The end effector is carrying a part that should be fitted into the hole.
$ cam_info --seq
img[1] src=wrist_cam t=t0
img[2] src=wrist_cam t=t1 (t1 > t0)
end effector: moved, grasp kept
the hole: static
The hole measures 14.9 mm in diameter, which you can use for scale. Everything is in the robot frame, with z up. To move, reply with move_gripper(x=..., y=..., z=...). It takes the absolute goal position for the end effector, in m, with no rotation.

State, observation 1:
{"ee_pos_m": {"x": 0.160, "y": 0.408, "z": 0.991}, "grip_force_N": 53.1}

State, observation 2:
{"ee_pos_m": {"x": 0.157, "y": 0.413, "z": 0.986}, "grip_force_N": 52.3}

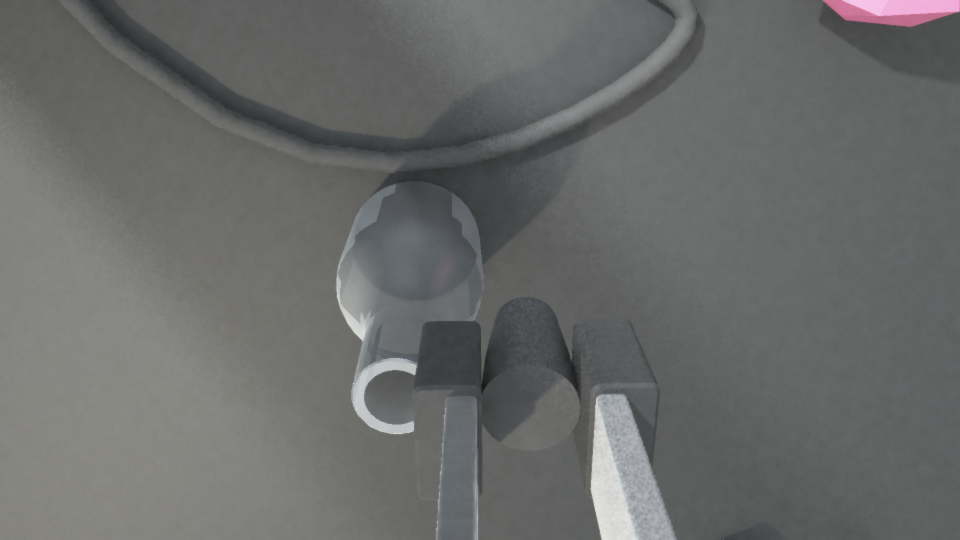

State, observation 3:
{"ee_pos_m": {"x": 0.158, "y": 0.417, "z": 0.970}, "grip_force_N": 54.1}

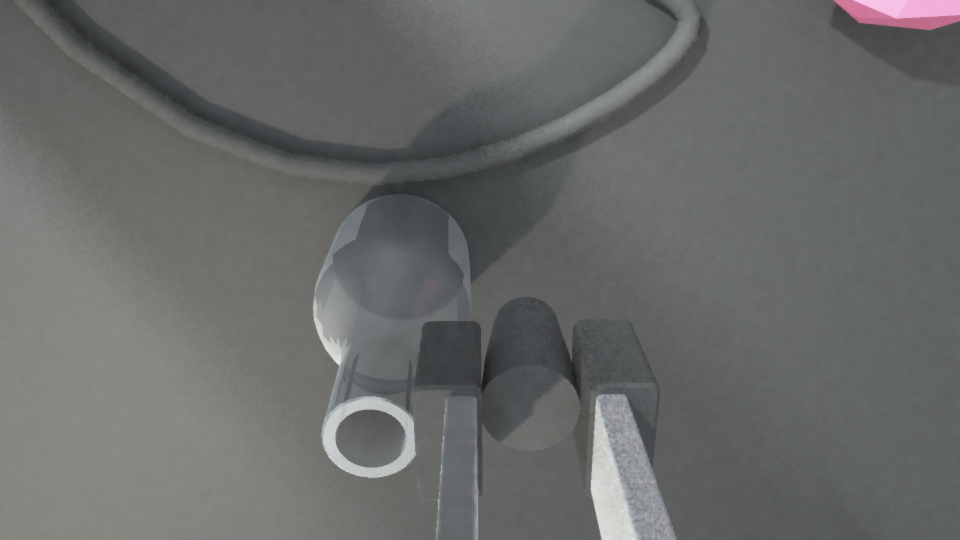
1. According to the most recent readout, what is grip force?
54.1 N
